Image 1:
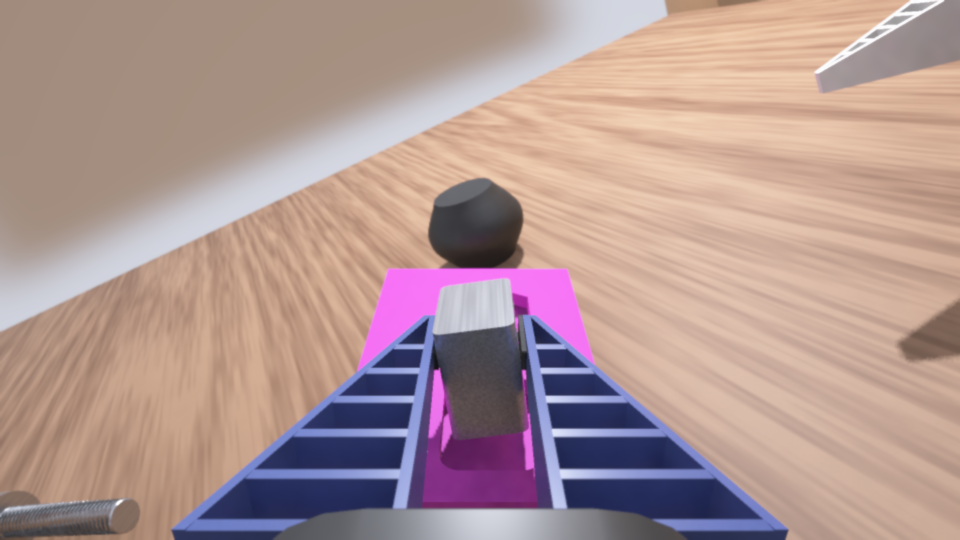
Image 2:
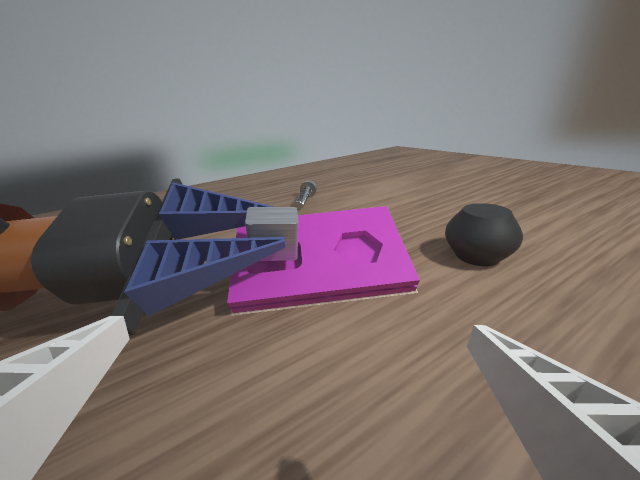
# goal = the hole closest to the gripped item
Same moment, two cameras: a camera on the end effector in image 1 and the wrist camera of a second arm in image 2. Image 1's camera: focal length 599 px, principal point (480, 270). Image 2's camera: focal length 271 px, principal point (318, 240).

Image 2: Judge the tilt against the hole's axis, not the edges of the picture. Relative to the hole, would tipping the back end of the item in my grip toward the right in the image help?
No

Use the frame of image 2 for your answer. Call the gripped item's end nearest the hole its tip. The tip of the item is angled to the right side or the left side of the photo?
It is angled to the left side.

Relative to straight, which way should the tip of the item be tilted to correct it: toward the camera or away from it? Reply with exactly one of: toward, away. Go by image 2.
away

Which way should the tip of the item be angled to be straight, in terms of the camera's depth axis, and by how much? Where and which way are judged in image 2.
Away from the camera, 7°

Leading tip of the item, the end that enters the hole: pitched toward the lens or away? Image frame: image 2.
Toward the lens
